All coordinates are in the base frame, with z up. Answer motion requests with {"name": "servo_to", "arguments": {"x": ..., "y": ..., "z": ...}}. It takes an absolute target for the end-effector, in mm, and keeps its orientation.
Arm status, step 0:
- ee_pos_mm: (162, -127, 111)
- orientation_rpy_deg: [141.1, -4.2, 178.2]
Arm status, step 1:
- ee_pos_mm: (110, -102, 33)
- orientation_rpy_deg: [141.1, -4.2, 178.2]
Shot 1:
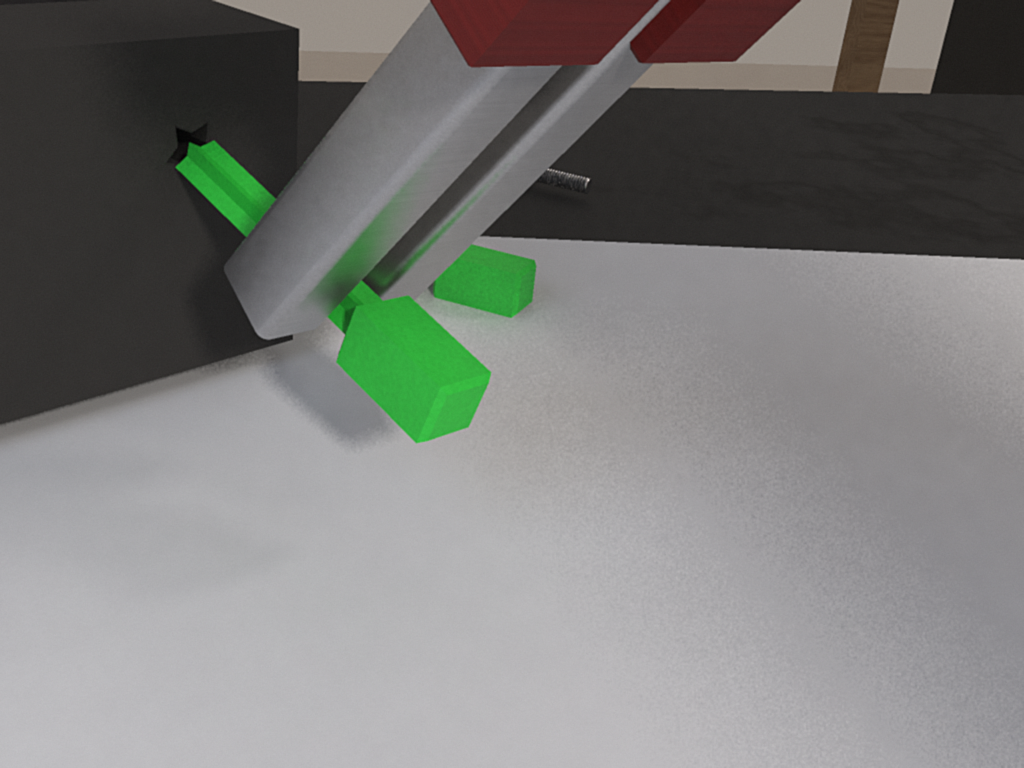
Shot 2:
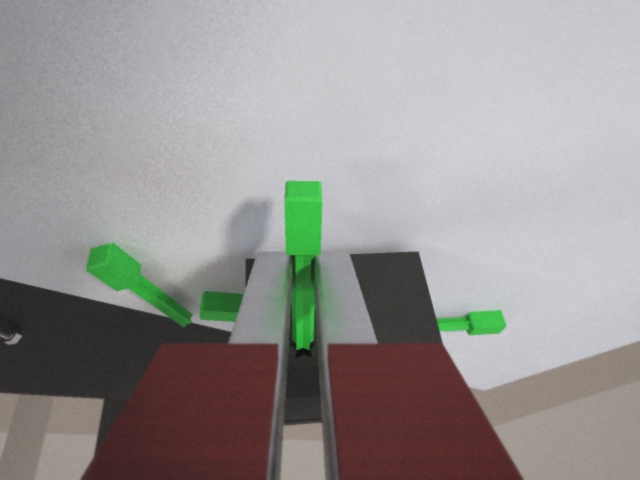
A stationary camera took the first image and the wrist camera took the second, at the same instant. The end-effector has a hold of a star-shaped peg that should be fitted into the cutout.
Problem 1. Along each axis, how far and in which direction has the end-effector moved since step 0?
(-52, 25, -78)
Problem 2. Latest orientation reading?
[141.1, -4.2, 178.2]
